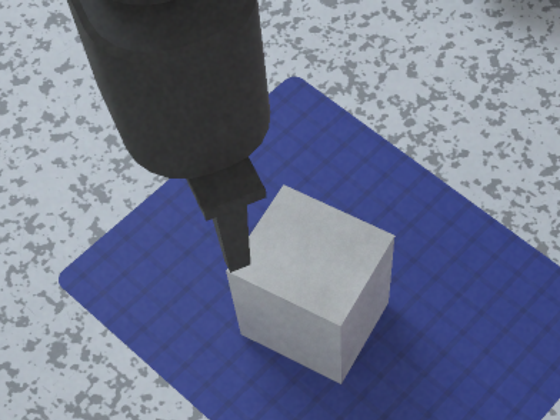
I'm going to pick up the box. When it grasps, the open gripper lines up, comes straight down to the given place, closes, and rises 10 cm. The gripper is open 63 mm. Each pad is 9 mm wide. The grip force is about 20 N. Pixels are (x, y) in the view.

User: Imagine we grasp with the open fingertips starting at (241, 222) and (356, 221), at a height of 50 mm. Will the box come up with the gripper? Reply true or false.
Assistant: false
